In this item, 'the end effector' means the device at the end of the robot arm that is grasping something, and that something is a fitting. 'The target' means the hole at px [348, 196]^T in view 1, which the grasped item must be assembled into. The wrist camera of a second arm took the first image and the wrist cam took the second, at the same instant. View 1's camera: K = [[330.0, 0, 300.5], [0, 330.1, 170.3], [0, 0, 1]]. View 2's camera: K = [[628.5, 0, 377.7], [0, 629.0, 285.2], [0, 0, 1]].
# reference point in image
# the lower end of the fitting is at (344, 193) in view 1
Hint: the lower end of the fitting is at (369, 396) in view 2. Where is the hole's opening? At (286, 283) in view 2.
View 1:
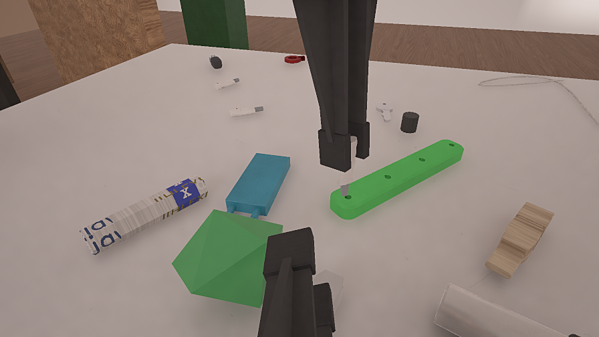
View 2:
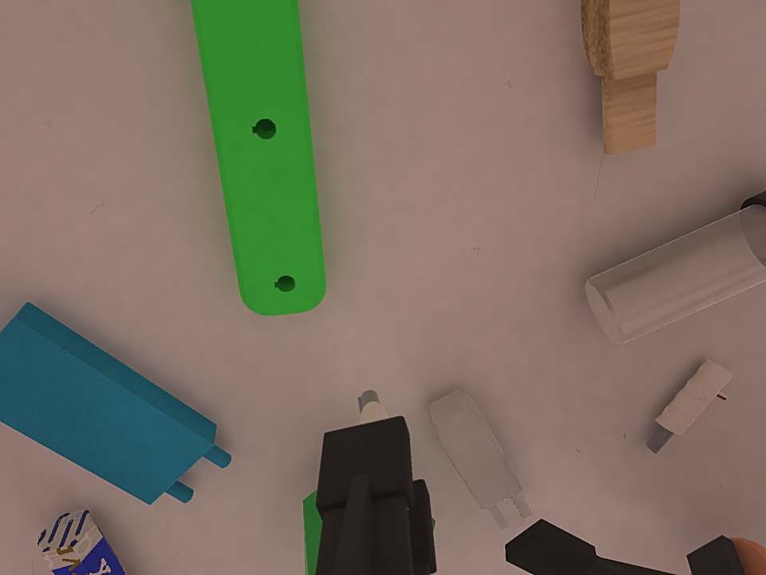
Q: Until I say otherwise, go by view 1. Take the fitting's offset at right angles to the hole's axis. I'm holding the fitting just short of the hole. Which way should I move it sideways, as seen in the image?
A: Right.
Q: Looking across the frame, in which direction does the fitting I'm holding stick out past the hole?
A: To the left.
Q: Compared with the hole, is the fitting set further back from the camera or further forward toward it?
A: Further forward
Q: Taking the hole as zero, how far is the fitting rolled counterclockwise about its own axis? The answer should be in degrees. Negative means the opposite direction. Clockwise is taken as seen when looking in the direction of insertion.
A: +3.7
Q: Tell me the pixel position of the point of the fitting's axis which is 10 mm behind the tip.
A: (345, 179)
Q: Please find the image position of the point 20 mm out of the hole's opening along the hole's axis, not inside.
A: (350, 172)
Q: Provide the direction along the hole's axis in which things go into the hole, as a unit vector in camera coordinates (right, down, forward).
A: [0.01, 0.82, 0.57]
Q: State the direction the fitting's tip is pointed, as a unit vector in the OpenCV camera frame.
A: [0.02, 0.82, 0.58]
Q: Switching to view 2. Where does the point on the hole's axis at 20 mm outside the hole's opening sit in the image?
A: (286, 321)
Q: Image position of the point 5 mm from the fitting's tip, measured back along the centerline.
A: (372, 409)
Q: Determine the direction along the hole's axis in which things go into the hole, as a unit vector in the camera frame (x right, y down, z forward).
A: [-0.14, -0.43, 0.89]
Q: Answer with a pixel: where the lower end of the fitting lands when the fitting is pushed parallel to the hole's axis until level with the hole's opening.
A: (358, 345)
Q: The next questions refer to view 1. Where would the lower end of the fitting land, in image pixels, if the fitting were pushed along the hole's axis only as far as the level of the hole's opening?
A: (341, 224)
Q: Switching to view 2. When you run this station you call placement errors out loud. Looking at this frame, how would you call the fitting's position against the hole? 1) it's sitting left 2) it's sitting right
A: 2
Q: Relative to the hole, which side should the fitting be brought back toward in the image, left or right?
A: Left
